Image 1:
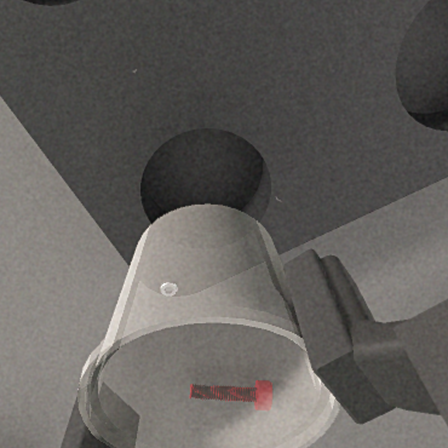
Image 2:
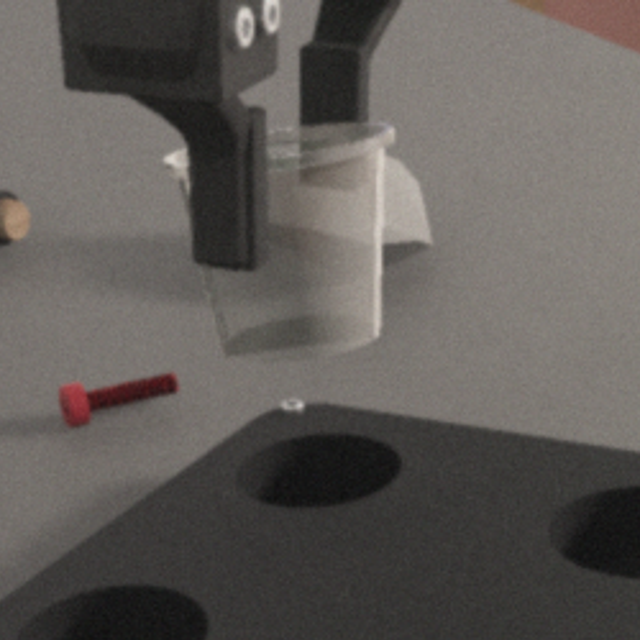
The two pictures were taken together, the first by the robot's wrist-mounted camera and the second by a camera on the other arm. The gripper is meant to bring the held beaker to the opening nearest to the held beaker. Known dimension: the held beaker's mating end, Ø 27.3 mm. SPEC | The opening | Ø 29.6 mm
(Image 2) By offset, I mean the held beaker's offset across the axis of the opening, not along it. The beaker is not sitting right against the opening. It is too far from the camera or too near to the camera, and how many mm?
Too far from the camera, by 4.6 mm.

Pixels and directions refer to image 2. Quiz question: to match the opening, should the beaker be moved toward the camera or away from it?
Toward it

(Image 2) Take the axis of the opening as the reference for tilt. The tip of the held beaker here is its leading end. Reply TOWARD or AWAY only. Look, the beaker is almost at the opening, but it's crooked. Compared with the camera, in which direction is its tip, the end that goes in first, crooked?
TOWARD

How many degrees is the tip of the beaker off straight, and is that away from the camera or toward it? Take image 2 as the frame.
6°, toward the camera

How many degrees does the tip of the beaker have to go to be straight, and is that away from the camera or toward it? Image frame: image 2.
6°, away from the camera

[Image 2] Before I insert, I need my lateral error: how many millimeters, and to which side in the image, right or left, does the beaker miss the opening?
1.0 mm, left
